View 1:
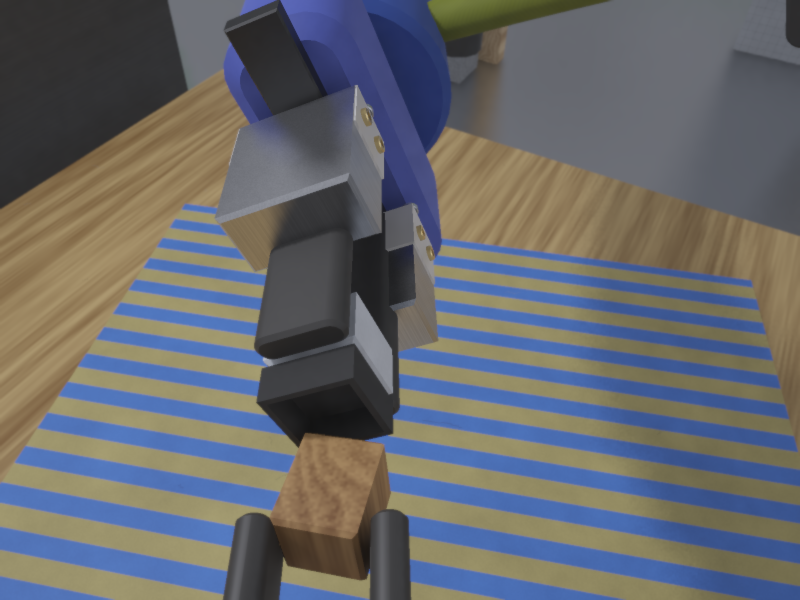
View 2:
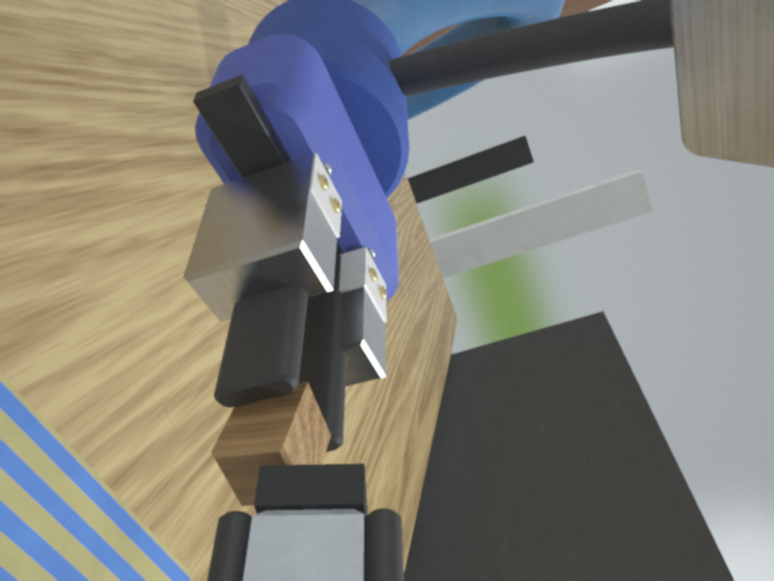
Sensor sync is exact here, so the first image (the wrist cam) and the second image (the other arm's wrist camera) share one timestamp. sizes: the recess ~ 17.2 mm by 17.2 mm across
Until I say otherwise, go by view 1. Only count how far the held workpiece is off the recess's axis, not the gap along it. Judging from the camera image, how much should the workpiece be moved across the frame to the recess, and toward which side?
5.1 mm toward the left
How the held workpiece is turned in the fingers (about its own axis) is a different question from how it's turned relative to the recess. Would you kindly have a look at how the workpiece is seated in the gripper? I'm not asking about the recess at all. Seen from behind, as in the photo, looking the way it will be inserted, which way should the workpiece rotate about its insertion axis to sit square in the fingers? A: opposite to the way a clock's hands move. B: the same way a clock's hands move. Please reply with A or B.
B
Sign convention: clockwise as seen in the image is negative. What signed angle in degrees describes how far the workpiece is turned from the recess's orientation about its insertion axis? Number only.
-16
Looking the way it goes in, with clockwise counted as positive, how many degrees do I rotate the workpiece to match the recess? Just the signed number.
-16
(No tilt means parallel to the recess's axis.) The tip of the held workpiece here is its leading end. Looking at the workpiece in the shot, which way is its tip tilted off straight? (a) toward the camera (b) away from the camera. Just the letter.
b
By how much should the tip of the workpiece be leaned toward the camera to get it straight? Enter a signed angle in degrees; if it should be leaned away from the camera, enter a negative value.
3°
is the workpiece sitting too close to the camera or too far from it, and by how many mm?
too far from the camera, 10.7 mm
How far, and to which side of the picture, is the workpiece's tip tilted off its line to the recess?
15° to the right
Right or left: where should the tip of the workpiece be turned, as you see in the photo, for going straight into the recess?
left
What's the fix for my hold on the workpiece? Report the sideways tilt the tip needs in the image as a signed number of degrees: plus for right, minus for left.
-15°
